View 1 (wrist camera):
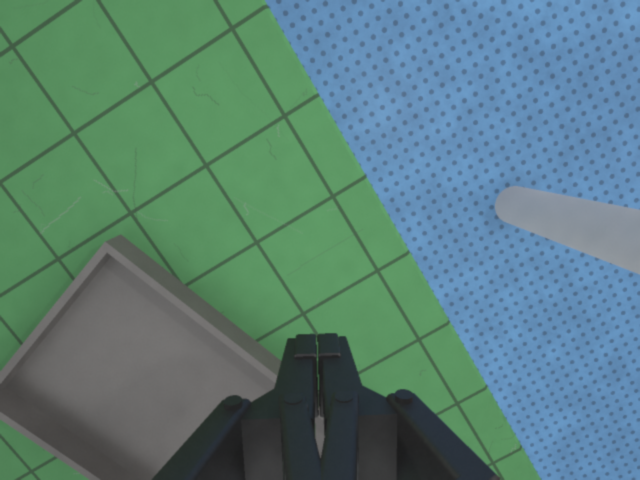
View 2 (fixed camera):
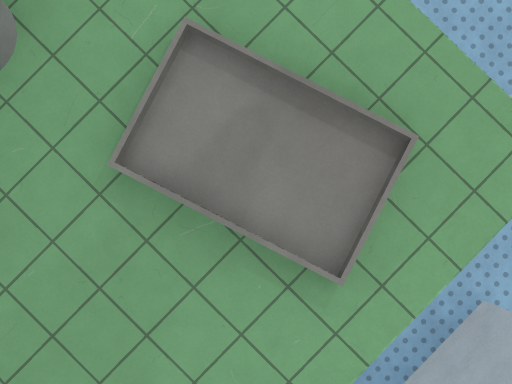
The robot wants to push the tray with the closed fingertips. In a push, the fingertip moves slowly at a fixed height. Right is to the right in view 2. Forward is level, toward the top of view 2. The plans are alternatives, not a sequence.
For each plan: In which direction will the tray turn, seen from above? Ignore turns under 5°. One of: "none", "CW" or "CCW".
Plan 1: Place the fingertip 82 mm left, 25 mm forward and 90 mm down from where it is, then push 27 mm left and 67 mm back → CCW
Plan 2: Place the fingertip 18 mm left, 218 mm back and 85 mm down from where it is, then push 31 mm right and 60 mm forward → CCW
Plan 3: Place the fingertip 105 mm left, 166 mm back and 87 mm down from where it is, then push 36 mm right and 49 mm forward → none
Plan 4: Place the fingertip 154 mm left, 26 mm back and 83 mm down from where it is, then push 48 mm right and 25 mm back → none
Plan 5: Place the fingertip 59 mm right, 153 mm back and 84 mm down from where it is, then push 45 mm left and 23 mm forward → none
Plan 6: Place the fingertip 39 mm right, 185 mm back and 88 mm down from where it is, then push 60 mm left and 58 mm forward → none
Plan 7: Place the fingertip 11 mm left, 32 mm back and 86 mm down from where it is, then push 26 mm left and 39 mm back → none
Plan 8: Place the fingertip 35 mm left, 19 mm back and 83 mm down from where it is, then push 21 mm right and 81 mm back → CW
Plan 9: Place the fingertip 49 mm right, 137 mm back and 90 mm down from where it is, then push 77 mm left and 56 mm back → CW
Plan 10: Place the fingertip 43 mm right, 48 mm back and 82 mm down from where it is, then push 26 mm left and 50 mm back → CW
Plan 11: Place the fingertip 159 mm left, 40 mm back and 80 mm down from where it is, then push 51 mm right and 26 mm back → none
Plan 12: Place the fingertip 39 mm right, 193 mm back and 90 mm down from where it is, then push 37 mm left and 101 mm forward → CCW
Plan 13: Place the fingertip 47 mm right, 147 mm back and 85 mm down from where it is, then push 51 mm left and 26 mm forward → none
